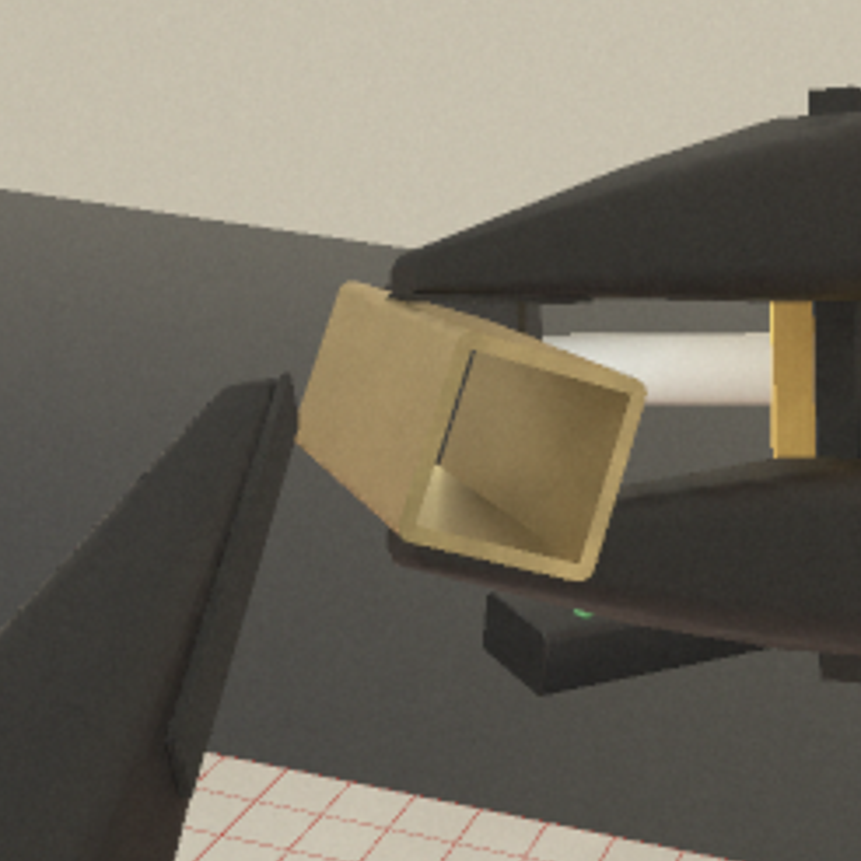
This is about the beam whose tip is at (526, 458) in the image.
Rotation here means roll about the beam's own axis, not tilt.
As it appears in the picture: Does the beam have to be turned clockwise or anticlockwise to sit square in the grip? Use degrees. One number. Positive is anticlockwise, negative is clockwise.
16
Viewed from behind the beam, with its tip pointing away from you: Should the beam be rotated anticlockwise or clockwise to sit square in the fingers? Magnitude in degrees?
clockwise, 16°
